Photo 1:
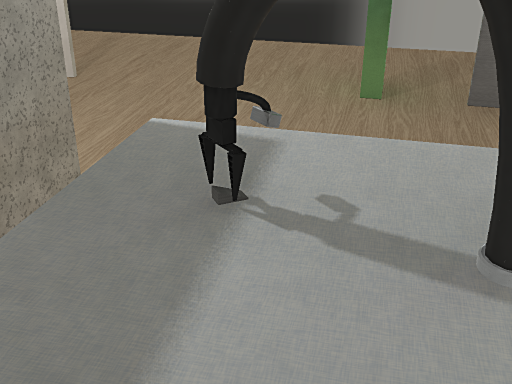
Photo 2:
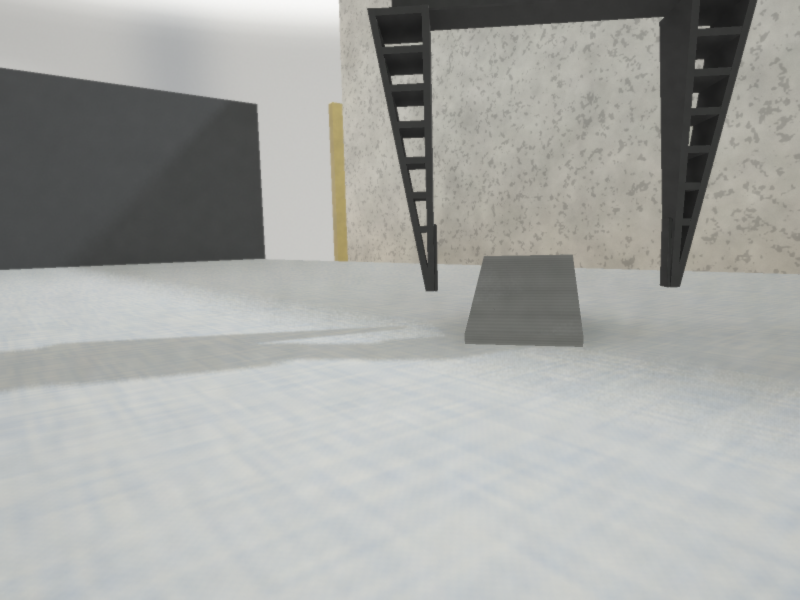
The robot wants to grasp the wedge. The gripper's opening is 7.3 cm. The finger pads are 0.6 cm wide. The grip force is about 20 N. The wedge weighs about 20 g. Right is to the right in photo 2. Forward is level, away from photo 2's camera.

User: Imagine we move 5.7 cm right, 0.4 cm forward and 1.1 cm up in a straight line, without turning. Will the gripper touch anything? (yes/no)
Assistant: yes
